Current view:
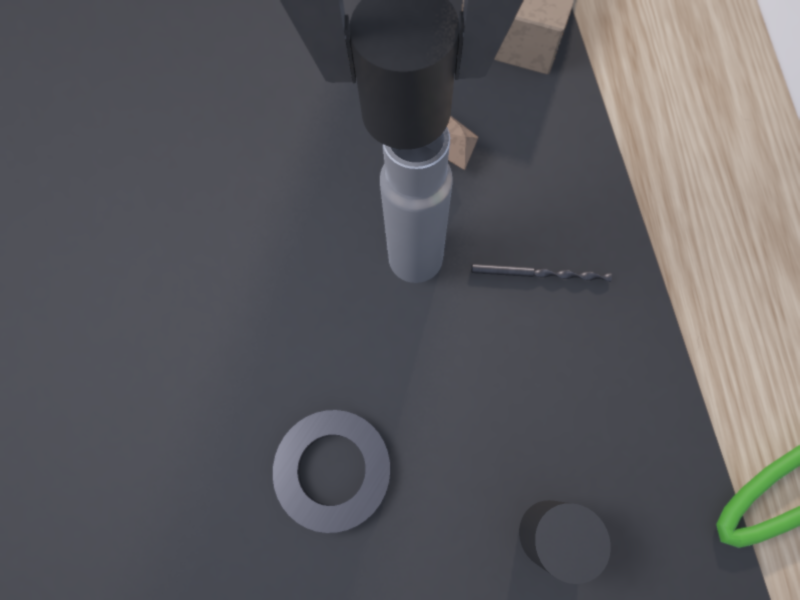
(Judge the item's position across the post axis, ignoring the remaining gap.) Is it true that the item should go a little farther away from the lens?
No
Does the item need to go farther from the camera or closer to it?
Closer to the camera, by 2.6 mm.
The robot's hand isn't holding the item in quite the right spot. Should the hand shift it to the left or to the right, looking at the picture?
It should shift it to the right.
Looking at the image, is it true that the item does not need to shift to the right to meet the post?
No
